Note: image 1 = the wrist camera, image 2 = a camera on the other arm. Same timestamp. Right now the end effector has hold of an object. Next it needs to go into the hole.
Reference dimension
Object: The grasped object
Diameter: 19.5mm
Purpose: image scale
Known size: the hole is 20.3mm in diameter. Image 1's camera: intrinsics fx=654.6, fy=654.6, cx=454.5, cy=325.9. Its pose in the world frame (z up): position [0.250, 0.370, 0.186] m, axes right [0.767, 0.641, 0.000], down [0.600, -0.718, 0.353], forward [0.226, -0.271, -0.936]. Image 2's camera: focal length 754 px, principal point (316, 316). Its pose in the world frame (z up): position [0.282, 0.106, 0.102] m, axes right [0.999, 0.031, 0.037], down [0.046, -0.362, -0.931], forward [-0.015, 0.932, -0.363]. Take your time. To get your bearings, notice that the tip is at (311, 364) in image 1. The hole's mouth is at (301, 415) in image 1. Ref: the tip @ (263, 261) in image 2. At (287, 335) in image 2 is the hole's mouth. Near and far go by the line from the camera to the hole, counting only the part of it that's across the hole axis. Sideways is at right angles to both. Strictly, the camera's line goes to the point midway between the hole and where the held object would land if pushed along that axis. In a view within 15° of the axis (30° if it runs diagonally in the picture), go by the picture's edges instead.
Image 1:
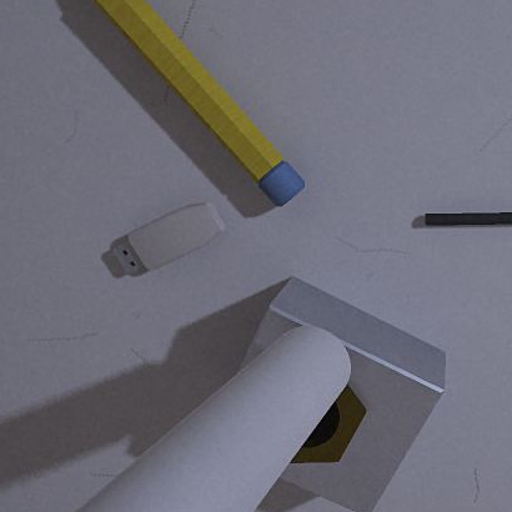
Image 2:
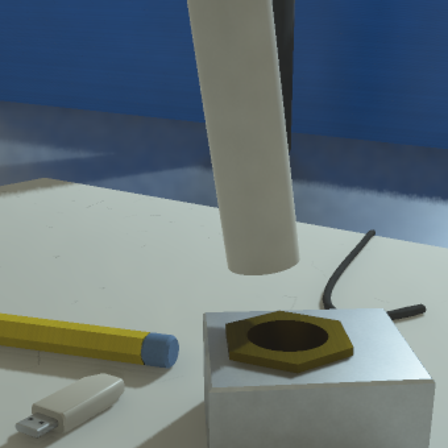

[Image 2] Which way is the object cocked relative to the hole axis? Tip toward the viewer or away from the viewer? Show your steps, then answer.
If it were straight, the object would be seen about 73° from end-on
It's seen about 70° from end-on
Its back end leans 73 - 70 = 3° toward the viewer, so its tip points away from the viewer
So: Away

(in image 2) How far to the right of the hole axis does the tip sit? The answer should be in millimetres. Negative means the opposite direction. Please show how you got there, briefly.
Tip at (263, 261), hole at (287, 335)
Gap along the axis ≈ 12.4 mm
Pushed straight in, it lands at (263, 305)
Its miss has a component of 24.9 px to the left
Scale that way ≈ 3.85 px/mm
Offset = 24.9 / 3.85 = 6.5 mm
So: -6.5

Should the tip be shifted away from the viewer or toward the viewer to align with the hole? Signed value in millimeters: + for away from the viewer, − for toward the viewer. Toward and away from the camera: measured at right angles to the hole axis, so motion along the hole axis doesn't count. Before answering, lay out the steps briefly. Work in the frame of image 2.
Image 2: tip at (263, 261), hole at (287, 335)
Image 1: tip at (311, 364), hole at (301, 415)
Let g be the gap along the axis, d the offset away from image 2's camera, and s the offset to the right in image 2
s ≈ -6.5 mm
In image 2 it looks 19.4 mm out along the axis: 0.92 g + 0.39 d + 0.01 s = 19.4
In image 1 it looks -12.0 mm out along the axis: 0.52 g - 0.84 d + 0.14 s = -12.0
Solving: g = 12.3 mm, d = 20.8 mm
So: -20.8
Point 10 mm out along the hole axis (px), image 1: (293, 434)
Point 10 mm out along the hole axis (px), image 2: (288, 297)
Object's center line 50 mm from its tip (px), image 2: (238, 66)
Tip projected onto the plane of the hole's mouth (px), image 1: (321, 344)
